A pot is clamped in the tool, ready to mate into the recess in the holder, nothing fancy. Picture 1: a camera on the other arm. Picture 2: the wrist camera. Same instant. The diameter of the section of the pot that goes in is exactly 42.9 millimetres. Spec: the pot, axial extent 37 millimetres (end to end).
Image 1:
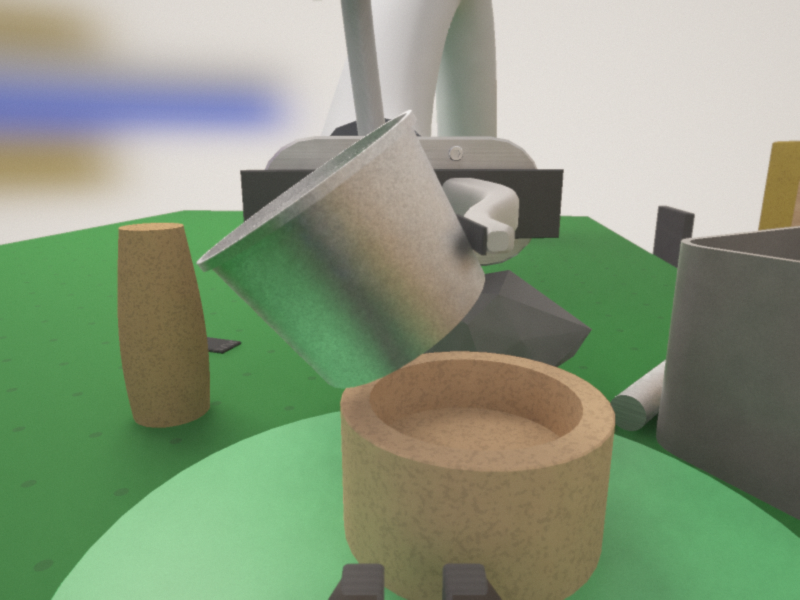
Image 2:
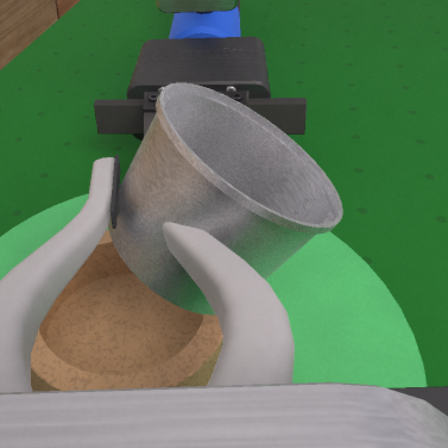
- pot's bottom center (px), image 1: (402, 321)
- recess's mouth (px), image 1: (473, 396)
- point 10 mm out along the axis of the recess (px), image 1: (475, 357)
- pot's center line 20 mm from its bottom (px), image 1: (350, 250)
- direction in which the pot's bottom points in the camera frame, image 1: [0.55, 0.77, 0.31]
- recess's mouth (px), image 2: (120, 298)
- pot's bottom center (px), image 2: (175, 247)
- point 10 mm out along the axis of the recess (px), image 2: (117, 273)
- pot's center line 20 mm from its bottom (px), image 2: (215, 195)
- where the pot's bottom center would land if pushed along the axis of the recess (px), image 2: (179, 297)
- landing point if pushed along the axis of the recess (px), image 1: (401, 399)
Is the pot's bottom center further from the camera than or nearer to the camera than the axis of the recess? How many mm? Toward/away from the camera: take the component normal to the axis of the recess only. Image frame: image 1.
nearer, 3.0 mm
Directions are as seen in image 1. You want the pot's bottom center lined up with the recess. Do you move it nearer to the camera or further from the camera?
further
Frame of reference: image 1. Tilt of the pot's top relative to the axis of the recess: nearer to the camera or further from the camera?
nearer
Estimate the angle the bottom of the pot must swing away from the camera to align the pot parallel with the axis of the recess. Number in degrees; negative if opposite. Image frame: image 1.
-10
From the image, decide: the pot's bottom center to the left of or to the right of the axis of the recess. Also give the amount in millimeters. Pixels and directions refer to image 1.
left, 16.9 mm
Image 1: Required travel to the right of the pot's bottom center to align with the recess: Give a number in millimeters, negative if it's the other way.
16.9
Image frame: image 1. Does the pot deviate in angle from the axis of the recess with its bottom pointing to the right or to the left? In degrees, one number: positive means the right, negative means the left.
33
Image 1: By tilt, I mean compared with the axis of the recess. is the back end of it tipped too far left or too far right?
left
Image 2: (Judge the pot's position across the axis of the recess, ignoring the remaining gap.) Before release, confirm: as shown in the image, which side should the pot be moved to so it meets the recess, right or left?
Left
